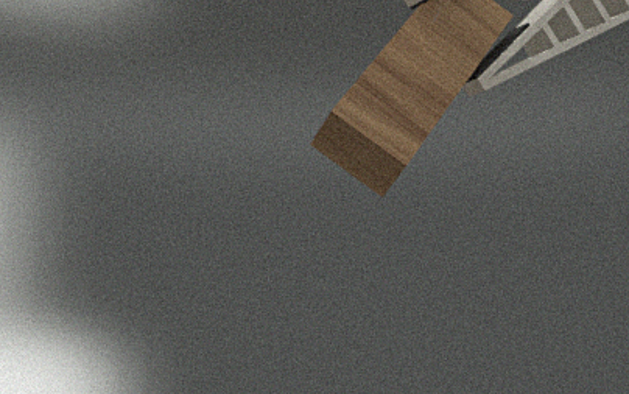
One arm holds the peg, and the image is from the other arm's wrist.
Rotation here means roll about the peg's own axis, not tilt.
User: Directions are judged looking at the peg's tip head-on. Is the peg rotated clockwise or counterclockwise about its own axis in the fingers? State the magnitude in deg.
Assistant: 22° counterclockwise

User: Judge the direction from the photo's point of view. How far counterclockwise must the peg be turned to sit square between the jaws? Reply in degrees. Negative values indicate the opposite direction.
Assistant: -22

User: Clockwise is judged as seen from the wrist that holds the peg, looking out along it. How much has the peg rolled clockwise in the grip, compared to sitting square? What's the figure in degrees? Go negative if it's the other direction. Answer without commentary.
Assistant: +22

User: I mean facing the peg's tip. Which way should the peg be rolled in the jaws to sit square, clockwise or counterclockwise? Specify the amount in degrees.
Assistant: 22° clockwise
